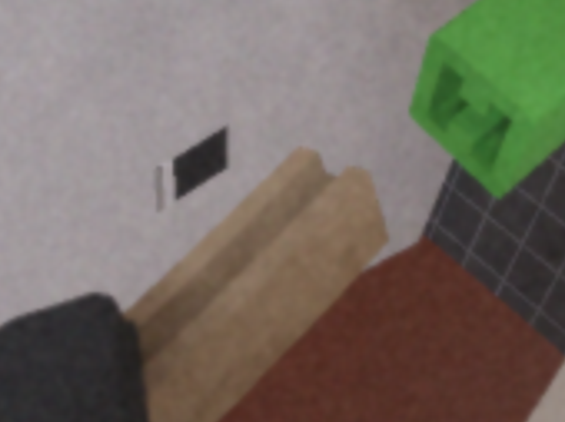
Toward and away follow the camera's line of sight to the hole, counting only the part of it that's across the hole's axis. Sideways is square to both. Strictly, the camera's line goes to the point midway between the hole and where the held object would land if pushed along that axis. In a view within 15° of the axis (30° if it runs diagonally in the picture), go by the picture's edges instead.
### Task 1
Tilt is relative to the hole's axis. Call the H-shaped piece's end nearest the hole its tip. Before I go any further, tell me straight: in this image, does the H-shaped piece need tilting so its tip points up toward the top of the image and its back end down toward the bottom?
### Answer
No
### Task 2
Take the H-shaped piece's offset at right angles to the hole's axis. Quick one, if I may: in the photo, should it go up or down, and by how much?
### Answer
Down, 1.4 mm
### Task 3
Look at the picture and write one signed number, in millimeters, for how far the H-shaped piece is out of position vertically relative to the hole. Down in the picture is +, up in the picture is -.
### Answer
-1.4 mm
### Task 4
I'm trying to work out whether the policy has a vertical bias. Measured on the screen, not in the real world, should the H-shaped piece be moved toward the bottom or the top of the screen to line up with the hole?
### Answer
Bottom
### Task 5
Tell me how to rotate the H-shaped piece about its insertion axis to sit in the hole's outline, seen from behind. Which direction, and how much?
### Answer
Clockwise, 25 degrees
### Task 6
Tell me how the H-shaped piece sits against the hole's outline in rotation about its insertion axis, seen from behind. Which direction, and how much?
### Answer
Counterclockwise, 25 degrees
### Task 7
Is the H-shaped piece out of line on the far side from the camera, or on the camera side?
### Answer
On the far side from the camera, 1.4 mm.
